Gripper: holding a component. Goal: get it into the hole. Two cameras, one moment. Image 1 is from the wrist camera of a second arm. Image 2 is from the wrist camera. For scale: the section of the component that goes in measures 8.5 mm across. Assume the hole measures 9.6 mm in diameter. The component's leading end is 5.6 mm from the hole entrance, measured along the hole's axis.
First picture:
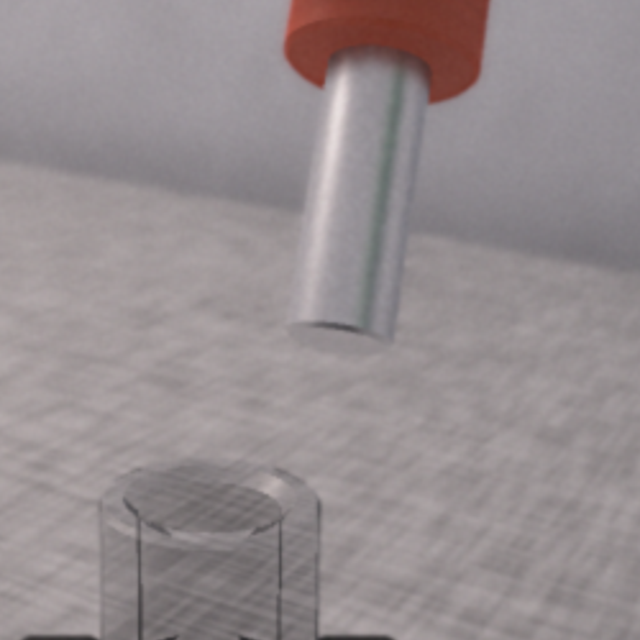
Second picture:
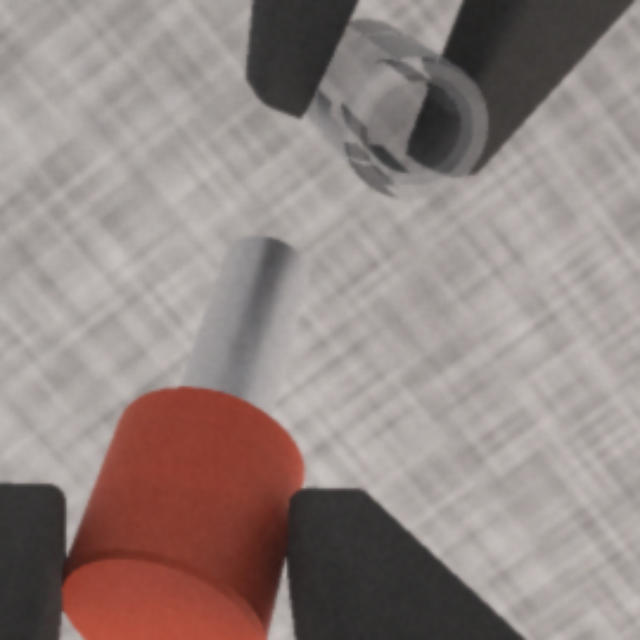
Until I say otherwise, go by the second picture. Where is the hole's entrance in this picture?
(417, 130)

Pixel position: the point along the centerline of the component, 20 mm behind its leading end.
(219, 420)

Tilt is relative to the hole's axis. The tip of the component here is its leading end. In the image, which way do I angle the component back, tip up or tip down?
Tip down

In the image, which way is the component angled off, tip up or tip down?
Tip up

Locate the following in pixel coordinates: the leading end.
(266, 266)

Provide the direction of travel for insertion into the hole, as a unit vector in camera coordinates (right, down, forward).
[-0.07, -0.26, 0.96]

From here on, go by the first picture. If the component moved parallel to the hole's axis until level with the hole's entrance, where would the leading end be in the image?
(336, 410)

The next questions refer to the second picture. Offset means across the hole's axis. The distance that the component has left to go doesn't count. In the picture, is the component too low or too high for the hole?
It's too low in the picture.

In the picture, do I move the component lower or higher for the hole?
Move it higher in the picture.

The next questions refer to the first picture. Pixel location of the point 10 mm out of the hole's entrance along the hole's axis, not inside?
(210, 352)

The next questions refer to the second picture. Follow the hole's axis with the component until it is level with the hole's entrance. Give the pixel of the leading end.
(256, 247)

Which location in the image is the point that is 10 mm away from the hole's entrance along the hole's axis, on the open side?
(447, 157)

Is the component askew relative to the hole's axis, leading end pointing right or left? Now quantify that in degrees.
20° right

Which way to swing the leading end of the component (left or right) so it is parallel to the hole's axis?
left

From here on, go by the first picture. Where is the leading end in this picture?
(338, 342)

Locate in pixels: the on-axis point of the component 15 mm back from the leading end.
(365, 162)

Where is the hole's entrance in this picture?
(209, 496)
